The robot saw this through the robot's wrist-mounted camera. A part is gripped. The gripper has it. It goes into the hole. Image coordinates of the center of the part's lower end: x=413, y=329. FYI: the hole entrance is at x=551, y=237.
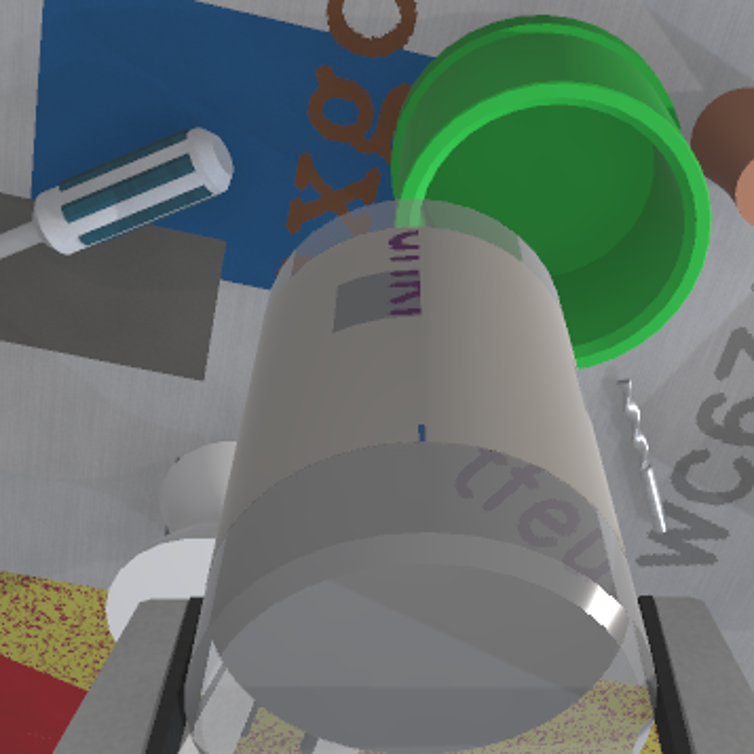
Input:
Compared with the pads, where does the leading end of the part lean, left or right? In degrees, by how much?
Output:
2° left

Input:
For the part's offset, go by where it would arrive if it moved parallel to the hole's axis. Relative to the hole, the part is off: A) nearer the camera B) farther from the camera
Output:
A

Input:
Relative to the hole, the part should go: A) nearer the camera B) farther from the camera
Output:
B

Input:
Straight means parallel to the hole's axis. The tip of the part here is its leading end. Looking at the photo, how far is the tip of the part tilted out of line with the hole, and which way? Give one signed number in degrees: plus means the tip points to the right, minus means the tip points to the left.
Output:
-2°

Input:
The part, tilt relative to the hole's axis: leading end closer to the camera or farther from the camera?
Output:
closer
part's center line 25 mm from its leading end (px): x=415, y=416
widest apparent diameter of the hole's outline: 269 px
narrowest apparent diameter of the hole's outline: 243 px
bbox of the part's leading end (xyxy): [277, 206, 547, 439]
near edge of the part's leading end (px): x=396, y=206
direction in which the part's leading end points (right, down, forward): [-0.02, -0.51, 0.86]
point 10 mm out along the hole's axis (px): x=556, y=258
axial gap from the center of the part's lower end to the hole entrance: 49 mm
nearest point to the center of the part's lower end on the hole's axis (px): x=578, y=356
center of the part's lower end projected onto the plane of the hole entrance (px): x=418, y=215
